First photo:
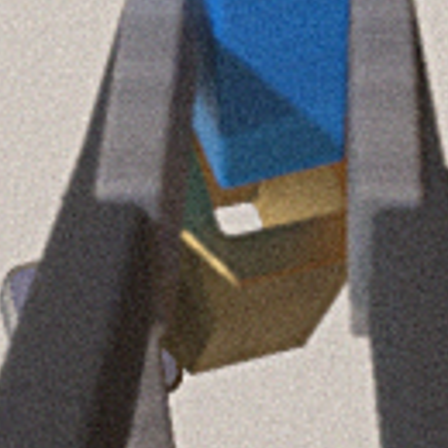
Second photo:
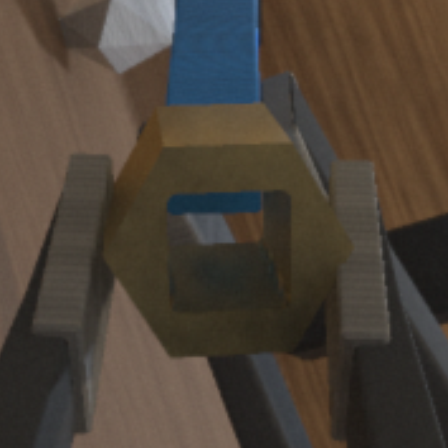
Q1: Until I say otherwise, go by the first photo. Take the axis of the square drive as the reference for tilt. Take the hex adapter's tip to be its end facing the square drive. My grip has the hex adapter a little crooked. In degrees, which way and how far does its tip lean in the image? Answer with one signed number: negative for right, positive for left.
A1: -12°
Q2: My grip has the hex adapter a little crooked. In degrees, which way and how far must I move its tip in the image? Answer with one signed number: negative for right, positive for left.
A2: 12°
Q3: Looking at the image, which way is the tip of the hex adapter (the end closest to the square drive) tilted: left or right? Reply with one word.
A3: right
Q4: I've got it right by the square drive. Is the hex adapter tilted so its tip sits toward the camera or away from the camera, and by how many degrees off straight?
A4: Tip toward the camera, 18°
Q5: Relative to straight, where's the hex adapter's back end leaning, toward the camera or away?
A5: It's leaning away from the camera.
